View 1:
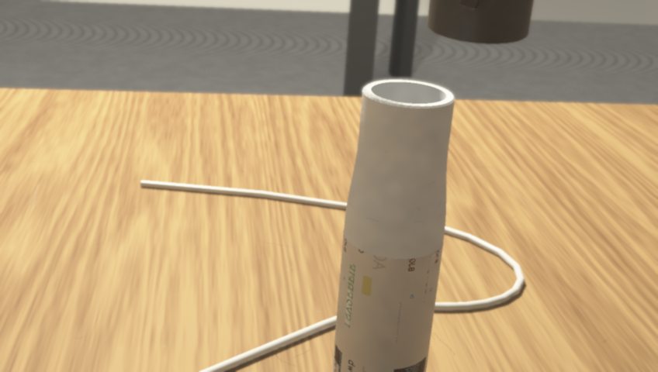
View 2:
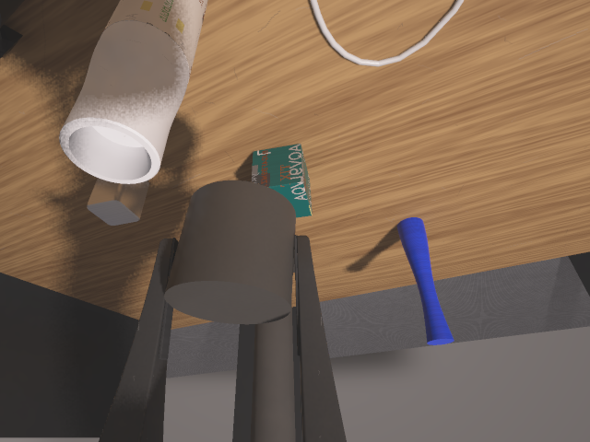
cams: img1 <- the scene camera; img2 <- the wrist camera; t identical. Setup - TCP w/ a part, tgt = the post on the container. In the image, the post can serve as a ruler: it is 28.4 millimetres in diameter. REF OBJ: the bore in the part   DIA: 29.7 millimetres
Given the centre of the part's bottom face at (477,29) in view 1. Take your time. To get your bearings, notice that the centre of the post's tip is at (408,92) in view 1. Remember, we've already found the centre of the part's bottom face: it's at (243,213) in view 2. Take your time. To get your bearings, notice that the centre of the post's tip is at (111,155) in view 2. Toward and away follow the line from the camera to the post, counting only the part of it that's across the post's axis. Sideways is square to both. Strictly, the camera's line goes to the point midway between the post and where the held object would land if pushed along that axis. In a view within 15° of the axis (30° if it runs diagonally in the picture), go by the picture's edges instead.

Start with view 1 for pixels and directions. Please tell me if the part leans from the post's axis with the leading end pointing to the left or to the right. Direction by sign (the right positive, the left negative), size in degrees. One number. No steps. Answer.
0
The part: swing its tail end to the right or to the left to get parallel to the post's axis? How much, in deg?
0°
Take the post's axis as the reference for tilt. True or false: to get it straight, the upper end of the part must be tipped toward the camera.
False
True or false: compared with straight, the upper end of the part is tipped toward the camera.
True
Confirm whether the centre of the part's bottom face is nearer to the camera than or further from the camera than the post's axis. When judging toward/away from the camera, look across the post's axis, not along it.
further
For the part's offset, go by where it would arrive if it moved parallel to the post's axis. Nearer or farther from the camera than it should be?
farther
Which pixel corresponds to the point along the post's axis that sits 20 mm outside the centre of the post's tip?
(415,27)
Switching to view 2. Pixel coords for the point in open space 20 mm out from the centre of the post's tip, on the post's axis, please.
(92,207)
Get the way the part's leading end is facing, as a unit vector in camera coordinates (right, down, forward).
[0.05, -0.84, 0.55]
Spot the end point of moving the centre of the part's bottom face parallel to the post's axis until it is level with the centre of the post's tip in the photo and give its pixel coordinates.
(245,181)
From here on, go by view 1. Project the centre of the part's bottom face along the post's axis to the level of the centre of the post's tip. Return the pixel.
(471,68)
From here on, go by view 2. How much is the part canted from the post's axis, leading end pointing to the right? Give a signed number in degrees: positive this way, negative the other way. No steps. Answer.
4
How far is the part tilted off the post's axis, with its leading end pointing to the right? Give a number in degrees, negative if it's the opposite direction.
4
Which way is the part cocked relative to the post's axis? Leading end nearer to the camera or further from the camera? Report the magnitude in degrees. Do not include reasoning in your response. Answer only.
nearer, 2°
